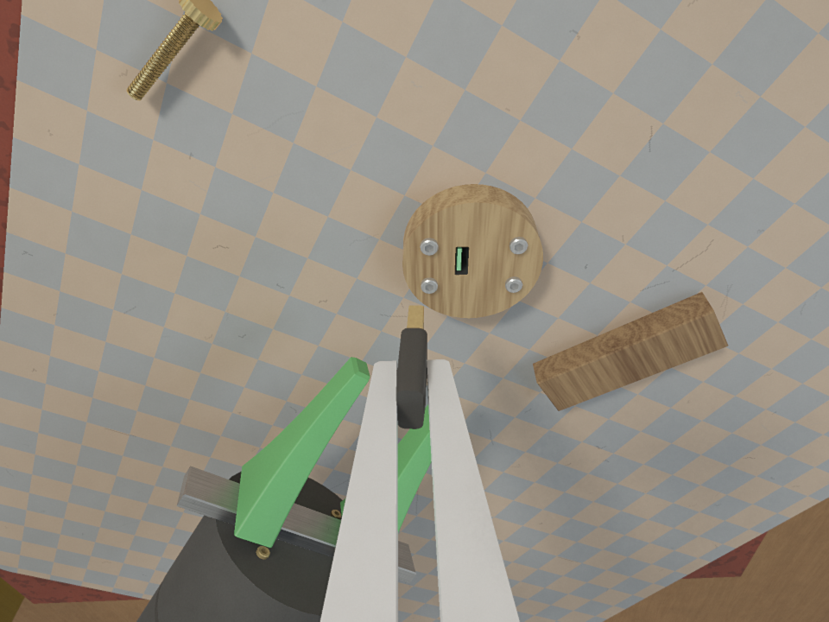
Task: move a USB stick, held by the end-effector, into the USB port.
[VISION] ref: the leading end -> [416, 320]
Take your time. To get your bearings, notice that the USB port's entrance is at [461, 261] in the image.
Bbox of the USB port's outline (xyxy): [454, 246, 469, 274]
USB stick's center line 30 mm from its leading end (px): [411, 395]
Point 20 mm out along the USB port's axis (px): [465, 295]
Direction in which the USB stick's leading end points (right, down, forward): [0.05, -0.64, 0.76]
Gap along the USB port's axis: 39.3 mm
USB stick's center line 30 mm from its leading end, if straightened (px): [416, 395]
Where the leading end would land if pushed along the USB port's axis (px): [416, 248]
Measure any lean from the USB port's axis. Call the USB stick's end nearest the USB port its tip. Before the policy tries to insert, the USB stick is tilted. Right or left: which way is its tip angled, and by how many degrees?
Right, 3 degrees
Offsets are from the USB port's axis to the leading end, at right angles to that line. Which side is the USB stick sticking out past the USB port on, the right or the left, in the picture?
left
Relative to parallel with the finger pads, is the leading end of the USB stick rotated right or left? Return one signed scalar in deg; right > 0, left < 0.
4
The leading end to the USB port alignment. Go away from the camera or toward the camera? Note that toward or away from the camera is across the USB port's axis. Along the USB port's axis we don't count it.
Away
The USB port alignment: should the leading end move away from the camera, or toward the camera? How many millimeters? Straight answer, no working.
Away, 6.7 mm
